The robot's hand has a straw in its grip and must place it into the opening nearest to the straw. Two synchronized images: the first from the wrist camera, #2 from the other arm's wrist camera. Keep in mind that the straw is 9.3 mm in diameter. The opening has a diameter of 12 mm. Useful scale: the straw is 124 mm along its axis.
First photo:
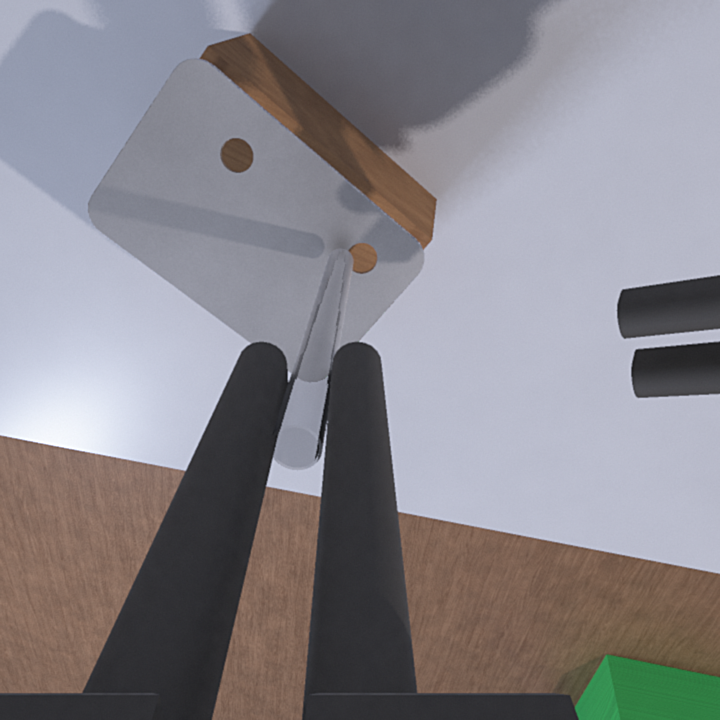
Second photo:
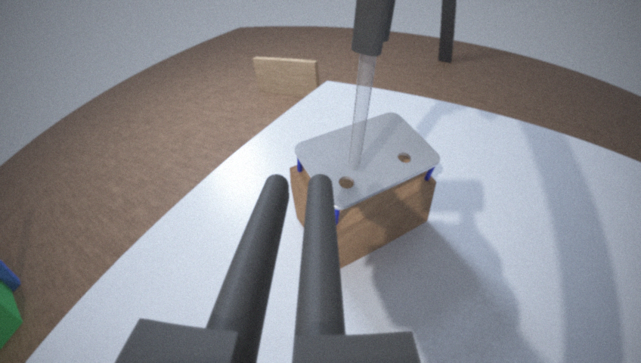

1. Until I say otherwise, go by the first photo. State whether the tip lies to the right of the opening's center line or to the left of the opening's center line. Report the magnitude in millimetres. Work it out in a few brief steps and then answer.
Tip at [340, 261], opening at [361, 258]
Gap along the axis ≈ 12.1 mm
Pushed straight in, it lands at [341, 253]
Its miss has a component of 20.6 px to the left
Scale that way ≈ 2.64 px/mm
Offset = 20.6 / 2.64 = 7.8 mm
Final answer: 7.8 mm left
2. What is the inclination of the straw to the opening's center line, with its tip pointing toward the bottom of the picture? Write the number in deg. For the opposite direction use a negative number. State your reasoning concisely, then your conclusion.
Tip at [340, 261]
50 mm back along its center line: [329, 307]
If it were straight, that would be at [336, 301]
The difference has a component of 5.7 px toward the bottom of the picture
At about 3.37 px/mm, that's 5.7 / 3.37 = 1.7 mm
Its rear end leans asin(1.7 / 50) = 2° that way, so its tip points toward the top of the picture
Final answer: -2
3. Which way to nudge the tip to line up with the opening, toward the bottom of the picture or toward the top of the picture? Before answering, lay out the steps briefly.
Tip at [340, 261], opening at [361, 258]
Gap along the axis ≈ 12.1 mm
Pushed straight in, it lands at [341, 253]
Its miss has a component of 4.6 px toward the top of the picture
Scale that way ≈ 2.61 px/mm
Offset = 4.6 / 2.61 = 1.8 mm
Final answer: Down
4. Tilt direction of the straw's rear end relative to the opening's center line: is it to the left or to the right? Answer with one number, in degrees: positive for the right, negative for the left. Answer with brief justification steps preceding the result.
Tip at [340, 261]
50 mm back along its center line: [329, 307]
If it were straight, that would be at [336, 301]
The difference has a component of 7.5 px to the left
At about 3.51 px/mm, that's 7.5 / 3.51 = 2.1 mm
Its rear end leans asin(2.1 / 50) = 2° that way, so its tip points to the right
Final answer: -2
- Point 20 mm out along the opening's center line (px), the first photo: [362, 271]
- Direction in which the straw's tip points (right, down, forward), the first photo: [0.04, -0.41, 0.91]
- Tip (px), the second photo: [353, 165]
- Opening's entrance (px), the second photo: [346, 182]
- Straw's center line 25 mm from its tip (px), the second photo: [357, 140]
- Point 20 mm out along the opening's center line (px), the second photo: [349, 165]
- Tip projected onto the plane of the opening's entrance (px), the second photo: [351, 175]
